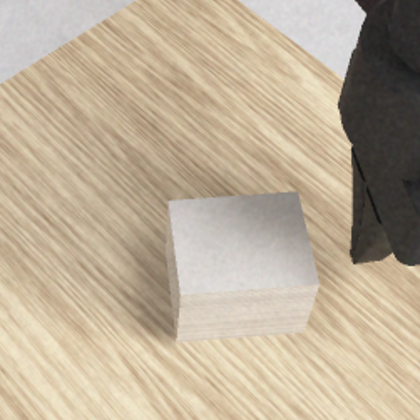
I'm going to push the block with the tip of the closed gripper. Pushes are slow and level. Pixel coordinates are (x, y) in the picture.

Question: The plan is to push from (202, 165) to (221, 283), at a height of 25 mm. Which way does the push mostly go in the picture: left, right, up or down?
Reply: down

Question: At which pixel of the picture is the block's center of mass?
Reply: (236, 267)

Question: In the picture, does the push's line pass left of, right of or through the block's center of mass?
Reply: Left of it

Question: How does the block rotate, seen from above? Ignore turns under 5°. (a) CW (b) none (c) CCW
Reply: c
